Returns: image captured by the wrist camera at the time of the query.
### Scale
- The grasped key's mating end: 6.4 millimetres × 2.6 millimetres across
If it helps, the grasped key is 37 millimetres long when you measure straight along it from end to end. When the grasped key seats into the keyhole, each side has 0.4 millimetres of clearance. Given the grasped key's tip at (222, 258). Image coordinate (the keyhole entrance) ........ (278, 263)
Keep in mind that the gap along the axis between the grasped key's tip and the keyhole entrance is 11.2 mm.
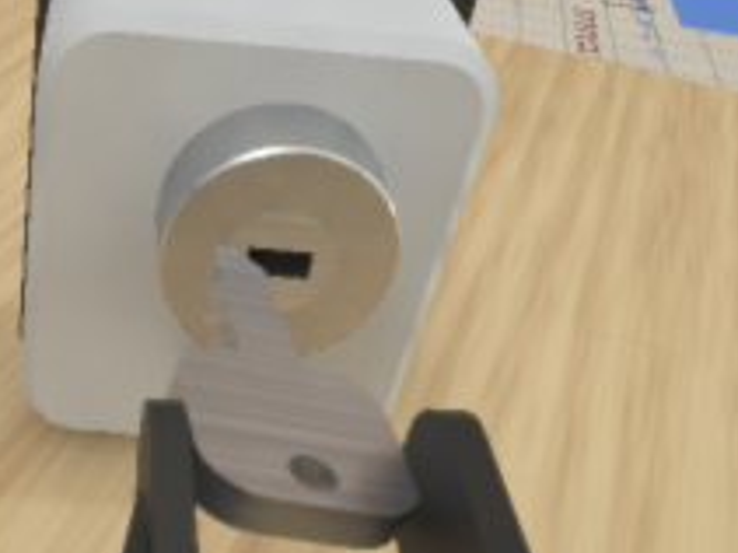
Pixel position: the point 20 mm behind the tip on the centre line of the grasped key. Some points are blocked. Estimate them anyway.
(264, 381)
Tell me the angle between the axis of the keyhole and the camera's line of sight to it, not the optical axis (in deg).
31
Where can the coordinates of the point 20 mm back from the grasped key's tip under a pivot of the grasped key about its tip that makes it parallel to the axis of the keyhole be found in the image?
(235, 381)
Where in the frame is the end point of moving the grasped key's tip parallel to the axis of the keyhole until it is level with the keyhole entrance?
(216, 203)
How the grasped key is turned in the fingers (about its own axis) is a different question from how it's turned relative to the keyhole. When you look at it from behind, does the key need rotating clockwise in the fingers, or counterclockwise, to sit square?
counterclockwise
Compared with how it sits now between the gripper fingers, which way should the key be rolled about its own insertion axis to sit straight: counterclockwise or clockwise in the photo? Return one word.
counterclockwise
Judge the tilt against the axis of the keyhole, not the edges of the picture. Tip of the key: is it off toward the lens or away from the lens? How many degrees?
Toward the lens, 2°
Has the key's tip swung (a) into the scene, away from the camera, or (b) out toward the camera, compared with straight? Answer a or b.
b
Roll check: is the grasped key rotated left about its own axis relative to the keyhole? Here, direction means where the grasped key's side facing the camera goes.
no
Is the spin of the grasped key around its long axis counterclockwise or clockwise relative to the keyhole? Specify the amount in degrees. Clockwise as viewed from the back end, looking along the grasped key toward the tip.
11 deg clockwise
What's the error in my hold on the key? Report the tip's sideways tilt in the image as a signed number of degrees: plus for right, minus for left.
-7°
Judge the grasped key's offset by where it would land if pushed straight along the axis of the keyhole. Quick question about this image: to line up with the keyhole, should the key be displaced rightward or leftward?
It should be displaced rightward.
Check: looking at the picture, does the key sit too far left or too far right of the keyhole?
Too far left
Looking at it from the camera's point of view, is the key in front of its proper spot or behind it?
front
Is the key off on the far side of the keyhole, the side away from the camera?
No
